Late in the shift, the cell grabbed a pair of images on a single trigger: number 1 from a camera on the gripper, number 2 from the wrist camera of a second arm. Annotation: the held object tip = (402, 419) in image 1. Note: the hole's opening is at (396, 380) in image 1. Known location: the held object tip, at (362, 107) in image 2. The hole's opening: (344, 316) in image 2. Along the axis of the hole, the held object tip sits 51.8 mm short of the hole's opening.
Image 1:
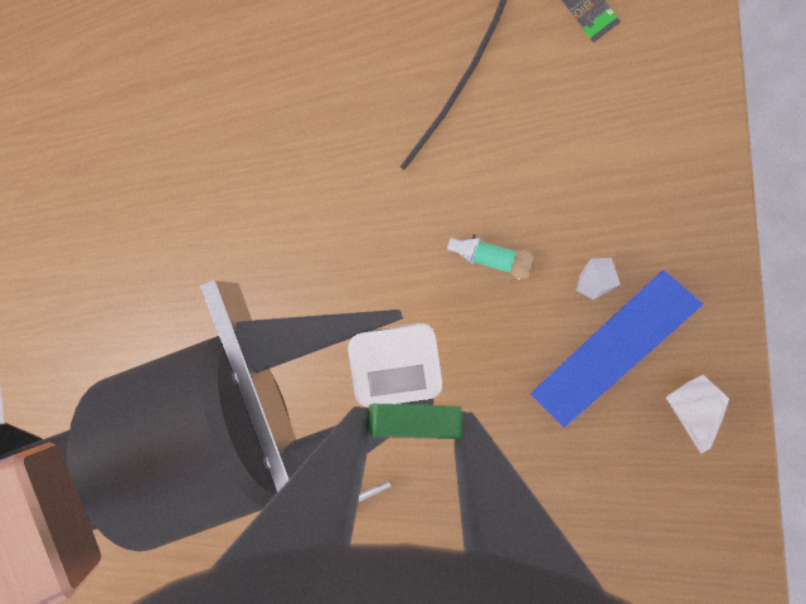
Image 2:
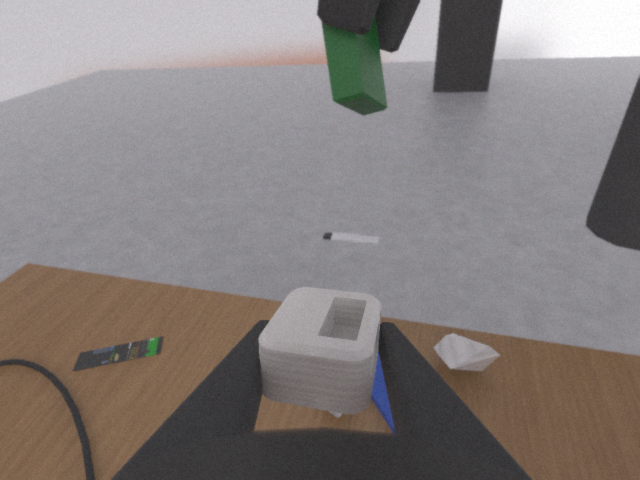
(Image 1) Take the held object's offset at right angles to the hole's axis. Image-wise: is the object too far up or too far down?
Too far down
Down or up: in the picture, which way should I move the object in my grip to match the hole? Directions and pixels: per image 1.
up
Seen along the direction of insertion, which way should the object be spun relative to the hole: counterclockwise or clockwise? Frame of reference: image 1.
It should be spun counterclockwise.
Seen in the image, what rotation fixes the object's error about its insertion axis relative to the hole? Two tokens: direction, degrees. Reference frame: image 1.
anticlockwise 10.8
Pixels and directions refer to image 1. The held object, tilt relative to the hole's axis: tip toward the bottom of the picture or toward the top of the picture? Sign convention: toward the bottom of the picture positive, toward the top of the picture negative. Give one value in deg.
13.3
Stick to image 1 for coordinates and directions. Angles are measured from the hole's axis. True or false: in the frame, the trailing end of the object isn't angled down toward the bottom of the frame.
True
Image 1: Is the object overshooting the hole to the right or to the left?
right
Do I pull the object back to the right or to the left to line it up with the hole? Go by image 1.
left
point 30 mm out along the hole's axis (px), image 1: (392, 397)
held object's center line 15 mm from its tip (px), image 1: (409, 420)
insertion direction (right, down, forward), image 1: [0.04, -0.01, 1.00]
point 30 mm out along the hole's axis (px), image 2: (347, 204)
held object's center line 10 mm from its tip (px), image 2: (356, 62)
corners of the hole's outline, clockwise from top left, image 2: (334, 296), (367, 300), (356, 340), (317, 335)
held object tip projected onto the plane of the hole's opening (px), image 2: (354, 310)
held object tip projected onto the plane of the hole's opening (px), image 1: (407, 384)
